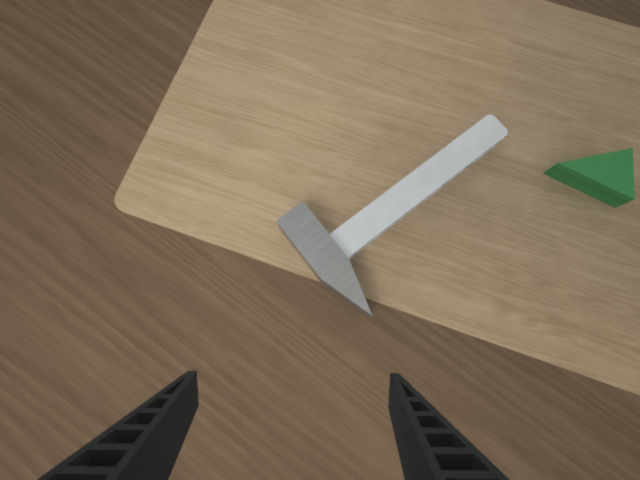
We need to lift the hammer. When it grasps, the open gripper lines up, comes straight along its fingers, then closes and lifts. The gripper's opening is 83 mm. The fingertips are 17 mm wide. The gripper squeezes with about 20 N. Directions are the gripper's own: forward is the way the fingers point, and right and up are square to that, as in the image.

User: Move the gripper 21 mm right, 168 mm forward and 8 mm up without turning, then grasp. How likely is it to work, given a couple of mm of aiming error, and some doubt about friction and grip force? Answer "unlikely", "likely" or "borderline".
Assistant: likely

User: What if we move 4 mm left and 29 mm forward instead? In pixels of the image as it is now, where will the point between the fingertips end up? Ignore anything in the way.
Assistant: (289, 355)

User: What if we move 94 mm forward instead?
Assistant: (302, 307)
